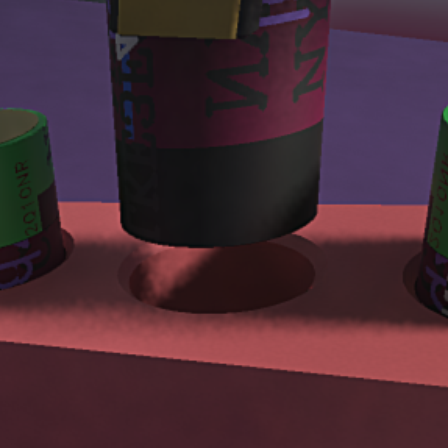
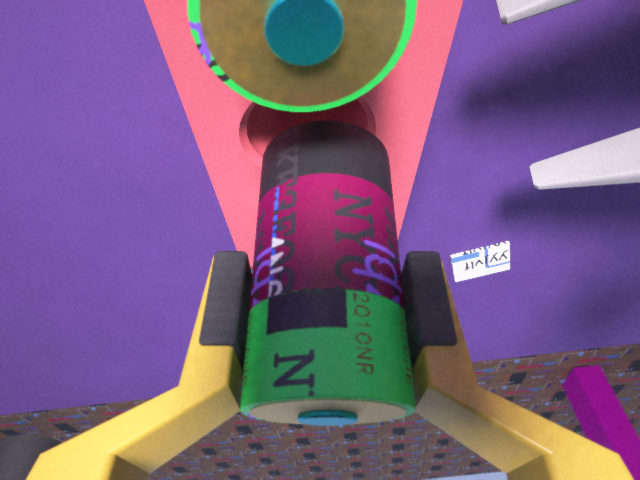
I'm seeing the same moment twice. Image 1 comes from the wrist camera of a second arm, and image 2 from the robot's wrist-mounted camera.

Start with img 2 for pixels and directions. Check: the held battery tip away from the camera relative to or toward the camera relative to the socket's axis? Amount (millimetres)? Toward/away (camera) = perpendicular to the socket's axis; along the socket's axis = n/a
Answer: Toward, 0.4 mm
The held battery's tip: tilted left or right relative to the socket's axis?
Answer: Right
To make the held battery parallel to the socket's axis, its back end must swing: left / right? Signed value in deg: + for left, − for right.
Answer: -4
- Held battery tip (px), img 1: [215, 216]
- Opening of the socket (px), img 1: [218, 265]
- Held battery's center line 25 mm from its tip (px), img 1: [215, 62]
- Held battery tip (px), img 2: [325, 166]
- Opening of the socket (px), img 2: [308, 136]
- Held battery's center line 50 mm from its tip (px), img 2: [327, 356]
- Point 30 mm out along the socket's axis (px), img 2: [314, 228]
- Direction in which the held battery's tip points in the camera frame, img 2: [0.00, -0.86, 0.51]
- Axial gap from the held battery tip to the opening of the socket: 11.3 mm
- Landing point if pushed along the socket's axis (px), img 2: [322, 134]
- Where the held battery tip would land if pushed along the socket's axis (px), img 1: [216, 274]
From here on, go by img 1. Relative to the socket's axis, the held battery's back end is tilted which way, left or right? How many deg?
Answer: Right, 1 degree
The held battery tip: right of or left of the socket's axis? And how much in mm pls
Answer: Left, 0.4 mm
